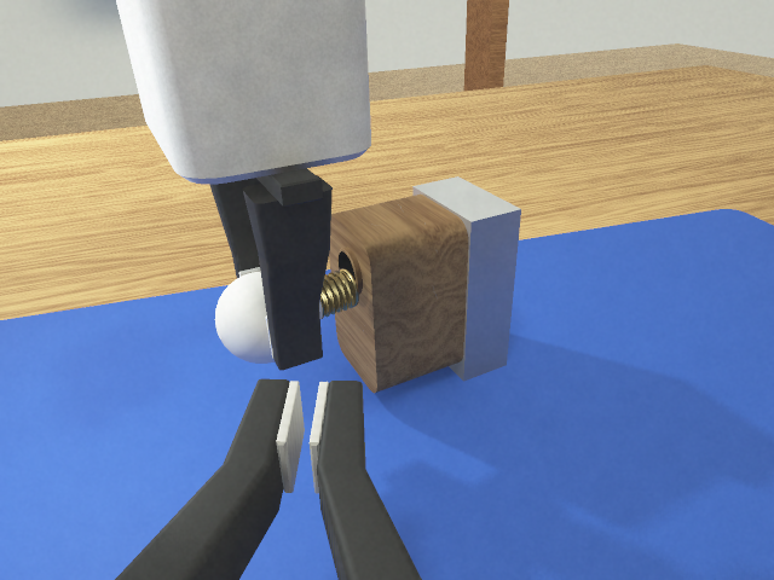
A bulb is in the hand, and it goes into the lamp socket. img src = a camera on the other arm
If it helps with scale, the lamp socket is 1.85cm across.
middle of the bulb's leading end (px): (349, 287)
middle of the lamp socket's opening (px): (346, 272)
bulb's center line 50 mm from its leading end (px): (232, 328)
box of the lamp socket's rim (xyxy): [338, 251, 355, 293]
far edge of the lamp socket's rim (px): (340, 274)
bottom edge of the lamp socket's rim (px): (352, 293)
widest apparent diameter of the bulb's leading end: 37 px
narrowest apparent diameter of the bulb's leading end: 14 px
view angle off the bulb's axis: 67.1°
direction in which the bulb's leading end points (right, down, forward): [0.84, -0.30, 0.44]
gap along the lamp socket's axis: 3.2 mm
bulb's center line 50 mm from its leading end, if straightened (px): (228, 321)
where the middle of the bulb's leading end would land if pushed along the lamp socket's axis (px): (356, 285)
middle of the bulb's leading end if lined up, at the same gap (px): (339, 274)
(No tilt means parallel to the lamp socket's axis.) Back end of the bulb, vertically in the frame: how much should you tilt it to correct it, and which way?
3.2°, up
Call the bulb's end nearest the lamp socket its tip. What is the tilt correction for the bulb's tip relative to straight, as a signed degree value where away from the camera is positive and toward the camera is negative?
-4.5°
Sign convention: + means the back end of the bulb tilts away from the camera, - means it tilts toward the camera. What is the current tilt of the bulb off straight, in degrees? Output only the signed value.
-4.5
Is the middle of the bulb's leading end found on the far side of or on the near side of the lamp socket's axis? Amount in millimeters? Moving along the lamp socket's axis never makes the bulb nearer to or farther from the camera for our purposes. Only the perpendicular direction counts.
near side, 8.2 mm
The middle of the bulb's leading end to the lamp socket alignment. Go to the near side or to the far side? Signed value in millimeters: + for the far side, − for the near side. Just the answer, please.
+8.2
